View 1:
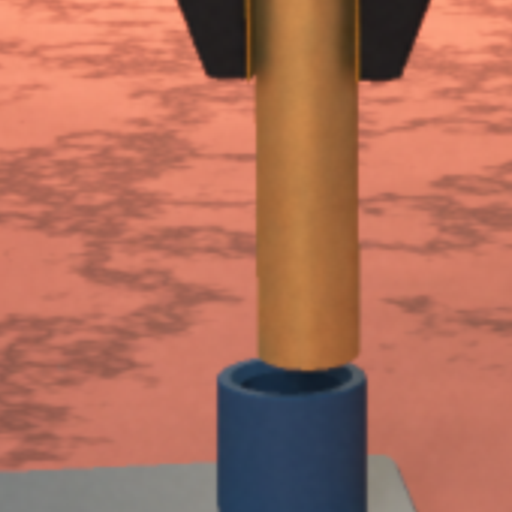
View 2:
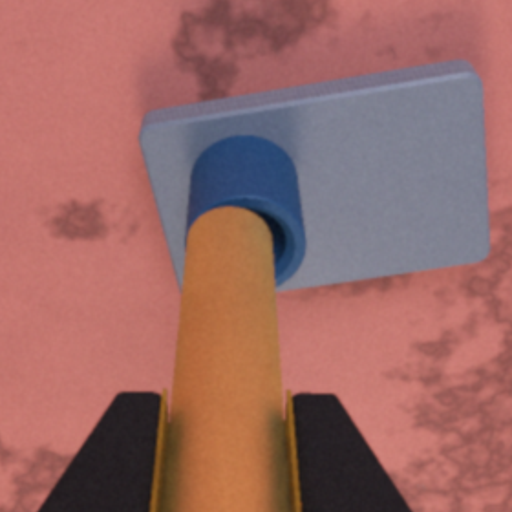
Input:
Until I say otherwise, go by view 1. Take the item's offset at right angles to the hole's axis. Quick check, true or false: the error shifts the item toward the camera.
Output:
True

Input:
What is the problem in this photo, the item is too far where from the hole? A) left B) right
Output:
B

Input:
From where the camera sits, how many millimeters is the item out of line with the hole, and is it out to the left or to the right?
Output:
3 mm, to the right

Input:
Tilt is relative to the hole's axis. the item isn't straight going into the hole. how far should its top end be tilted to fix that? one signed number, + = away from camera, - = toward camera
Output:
+3°
